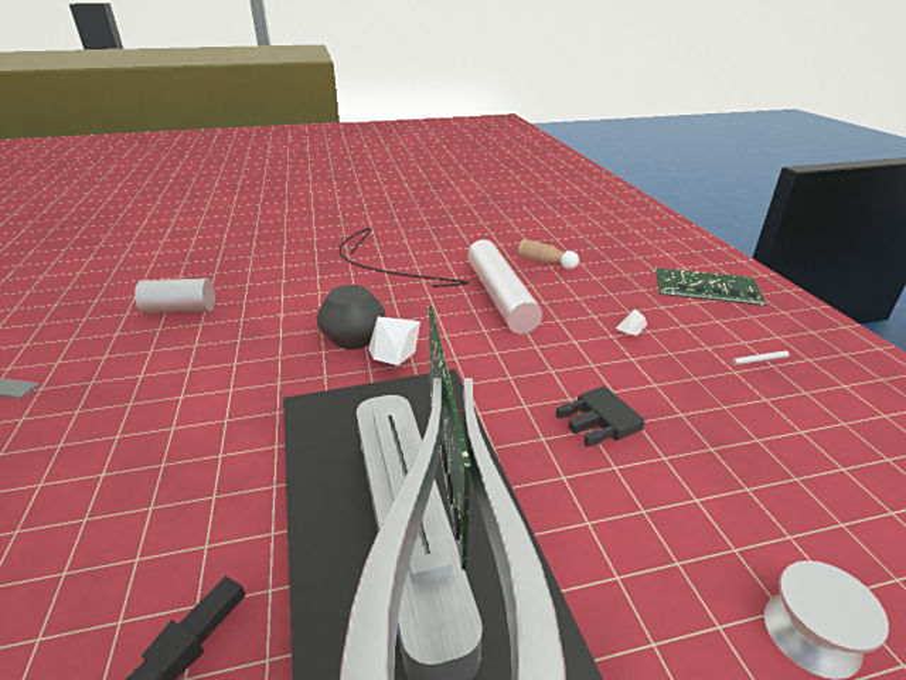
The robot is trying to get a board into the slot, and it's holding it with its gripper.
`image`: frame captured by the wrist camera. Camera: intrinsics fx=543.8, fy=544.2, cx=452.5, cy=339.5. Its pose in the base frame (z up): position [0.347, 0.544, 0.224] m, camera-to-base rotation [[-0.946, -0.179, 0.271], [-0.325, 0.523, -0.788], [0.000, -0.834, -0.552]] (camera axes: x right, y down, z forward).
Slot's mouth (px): (406,474)
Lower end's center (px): (445,472)
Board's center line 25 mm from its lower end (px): (445,425)
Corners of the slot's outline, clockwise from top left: (388,417), (392,416), (429,549), (424,550)
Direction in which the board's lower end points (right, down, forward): [-0.01, 0.82, 0.57]
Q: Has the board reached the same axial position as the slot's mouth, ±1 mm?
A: No
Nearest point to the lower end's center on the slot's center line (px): (403,430)
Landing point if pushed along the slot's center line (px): (446,517)
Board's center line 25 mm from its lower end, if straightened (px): (445,423)
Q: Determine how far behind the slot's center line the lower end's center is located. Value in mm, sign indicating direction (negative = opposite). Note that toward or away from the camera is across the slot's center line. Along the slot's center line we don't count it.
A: -24.8
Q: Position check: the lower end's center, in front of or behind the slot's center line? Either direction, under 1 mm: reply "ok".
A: In front
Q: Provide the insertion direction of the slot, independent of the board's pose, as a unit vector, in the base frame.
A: [0.00, 0.00, -1.00]
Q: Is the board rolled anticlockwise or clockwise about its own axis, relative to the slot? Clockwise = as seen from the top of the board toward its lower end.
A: Clockwise
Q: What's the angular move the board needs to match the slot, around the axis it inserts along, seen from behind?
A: 6.8 degrees counterclockwise
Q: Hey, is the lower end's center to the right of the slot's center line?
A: Yes
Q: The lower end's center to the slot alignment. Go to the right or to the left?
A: Left
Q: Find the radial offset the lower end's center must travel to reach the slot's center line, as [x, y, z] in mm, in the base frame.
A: [24.8, -16.3, 0.0]
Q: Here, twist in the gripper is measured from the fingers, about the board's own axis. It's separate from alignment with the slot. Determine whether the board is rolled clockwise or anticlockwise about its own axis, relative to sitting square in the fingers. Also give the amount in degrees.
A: 8.9 degrees anticlockwise
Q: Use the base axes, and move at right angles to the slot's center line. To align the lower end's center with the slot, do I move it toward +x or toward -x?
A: +x
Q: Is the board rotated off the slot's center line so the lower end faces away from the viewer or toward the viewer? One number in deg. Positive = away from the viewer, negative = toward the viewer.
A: 1.6
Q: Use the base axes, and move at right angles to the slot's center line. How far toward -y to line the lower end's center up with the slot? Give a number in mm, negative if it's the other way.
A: 16.3
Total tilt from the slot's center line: 1.6 degrees
